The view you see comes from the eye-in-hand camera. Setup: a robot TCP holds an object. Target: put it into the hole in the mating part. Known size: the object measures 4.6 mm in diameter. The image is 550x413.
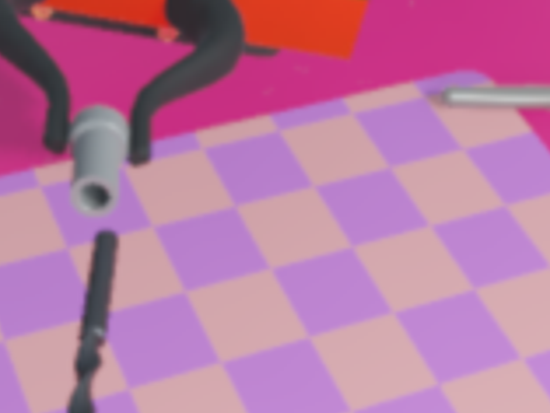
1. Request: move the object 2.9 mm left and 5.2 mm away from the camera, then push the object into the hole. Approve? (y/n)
No. Tilt the object's rear end 2.7° right and 3.5° away from the camera, pivoting on its leading end. Then make that move, and slide it straight in.

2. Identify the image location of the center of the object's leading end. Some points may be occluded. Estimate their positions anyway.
(106, 238)

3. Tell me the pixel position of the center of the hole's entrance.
(93, 197)

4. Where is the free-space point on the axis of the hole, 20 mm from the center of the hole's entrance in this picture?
(88, 261)

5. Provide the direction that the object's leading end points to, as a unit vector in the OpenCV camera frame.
[0.02, -0.67, 0.74]

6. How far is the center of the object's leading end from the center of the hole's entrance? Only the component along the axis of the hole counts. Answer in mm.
19.6 mm

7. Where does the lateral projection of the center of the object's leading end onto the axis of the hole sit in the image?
(89, 259)

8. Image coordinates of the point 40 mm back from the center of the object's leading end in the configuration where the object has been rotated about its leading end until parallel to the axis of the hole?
(97, 397)

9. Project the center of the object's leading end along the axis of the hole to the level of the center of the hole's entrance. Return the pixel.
(110, 176)
